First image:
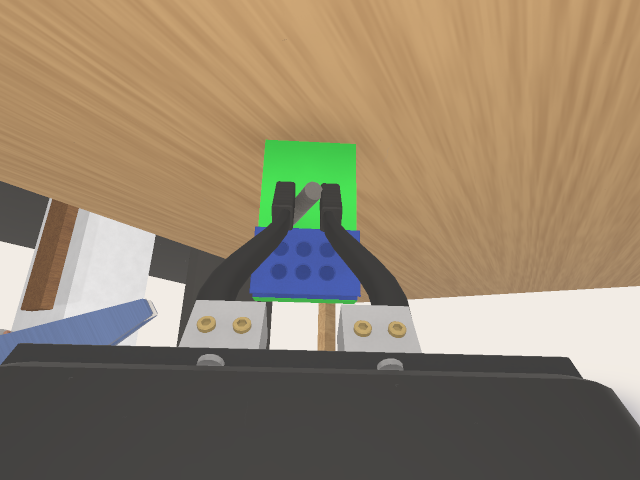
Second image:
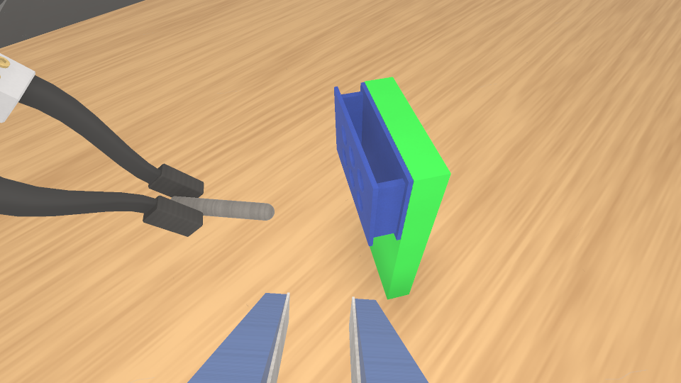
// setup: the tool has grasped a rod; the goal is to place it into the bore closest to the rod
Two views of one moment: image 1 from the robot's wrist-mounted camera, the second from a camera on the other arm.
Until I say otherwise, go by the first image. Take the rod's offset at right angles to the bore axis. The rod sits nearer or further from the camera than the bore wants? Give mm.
Nearer, 1.6 mm.
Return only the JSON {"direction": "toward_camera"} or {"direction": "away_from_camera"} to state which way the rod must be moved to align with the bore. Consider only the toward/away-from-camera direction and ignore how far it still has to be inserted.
{"direction": "away_from_camera"}
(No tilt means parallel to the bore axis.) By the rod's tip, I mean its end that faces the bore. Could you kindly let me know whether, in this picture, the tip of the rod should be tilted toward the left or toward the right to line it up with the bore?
The tip should be tilted toward the right.
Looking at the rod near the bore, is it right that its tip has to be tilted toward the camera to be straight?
Yes
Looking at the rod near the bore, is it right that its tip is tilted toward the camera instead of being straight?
No
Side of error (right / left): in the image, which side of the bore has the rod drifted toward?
Right
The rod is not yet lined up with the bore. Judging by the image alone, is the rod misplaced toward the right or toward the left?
Toward the right
